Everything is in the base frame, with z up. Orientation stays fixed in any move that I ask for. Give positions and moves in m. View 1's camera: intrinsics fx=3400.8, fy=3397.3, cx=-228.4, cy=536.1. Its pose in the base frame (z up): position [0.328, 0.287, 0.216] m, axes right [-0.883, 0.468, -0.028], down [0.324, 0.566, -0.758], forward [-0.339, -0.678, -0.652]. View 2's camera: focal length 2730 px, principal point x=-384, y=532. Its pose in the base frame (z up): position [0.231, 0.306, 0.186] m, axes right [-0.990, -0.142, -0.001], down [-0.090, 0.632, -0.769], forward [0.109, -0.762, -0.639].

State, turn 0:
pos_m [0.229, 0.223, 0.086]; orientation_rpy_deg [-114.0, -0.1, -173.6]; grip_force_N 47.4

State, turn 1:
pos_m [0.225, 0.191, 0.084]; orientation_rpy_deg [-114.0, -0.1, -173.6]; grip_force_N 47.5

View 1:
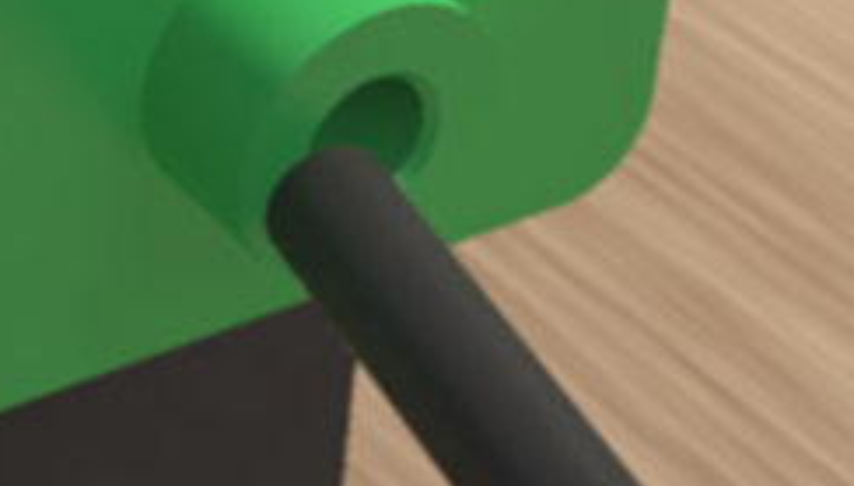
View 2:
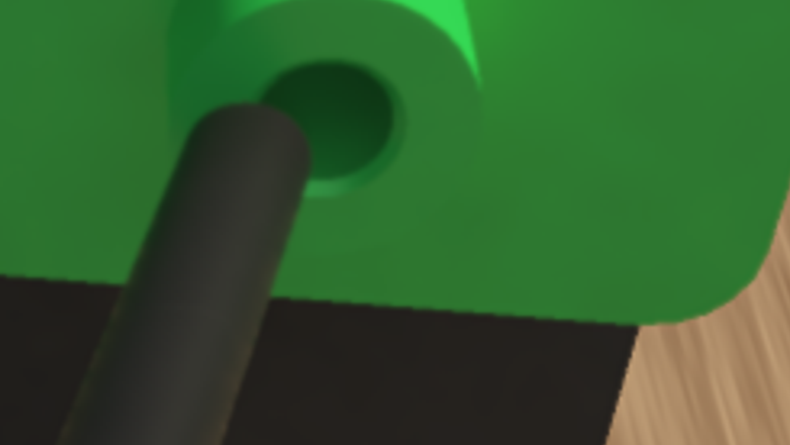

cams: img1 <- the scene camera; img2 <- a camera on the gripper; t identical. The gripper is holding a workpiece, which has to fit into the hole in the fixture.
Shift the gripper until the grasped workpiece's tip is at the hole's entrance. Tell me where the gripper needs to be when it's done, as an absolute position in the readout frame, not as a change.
[0.220, 0.189, 0.086]
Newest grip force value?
47.5 N
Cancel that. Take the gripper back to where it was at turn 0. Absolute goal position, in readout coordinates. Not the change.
[0.229, 0.223, 0.086]
